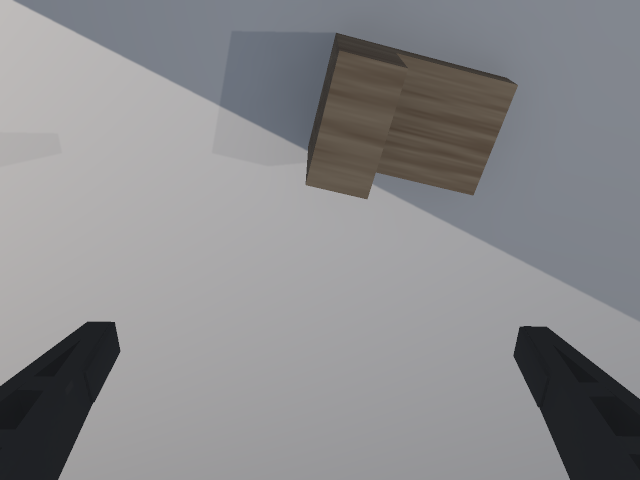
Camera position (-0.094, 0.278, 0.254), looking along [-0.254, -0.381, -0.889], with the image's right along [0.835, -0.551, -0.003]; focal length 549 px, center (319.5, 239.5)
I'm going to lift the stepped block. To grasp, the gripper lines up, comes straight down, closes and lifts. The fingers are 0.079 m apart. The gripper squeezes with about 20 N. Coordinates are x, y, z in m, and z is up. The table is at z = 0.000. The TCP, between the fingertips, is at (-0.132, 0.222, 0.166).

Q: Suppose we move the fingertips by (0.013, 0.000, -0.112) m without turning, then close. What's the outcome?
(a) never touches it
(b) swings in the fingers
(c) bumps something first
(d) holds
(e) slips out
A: a

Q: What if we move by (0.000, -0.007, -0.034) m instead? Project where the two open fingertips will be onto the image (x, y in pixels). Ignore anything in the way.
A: (179, 274) and (484, 277)

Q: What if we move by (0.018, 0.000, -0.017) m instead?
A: (206, 250) and (569, 254)
